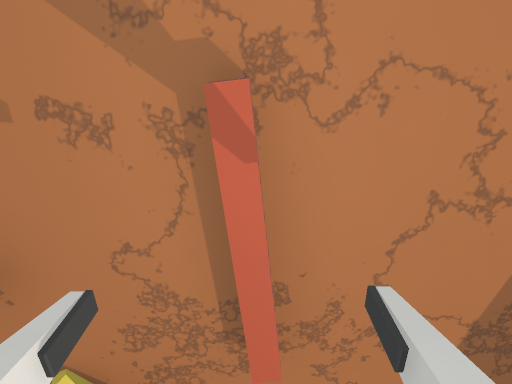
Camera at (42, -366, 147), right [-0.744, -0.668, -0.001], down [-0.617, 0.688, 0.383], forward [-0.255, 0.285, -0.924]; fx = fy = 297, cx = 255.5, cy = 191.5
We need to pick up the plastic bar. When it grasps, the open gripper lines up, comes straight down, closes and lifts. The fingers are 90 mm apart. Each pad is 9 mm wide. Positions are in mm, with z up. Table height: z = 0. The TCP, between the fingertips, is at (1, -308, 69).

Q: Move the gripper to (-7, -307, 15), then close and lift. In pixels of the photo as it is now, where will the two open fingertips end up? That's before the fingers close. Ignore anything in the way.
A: (161, 232) and (338, 229)

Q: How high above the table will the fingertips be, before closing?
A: 15 mm

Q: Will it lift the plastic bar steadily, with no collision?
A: Yes.
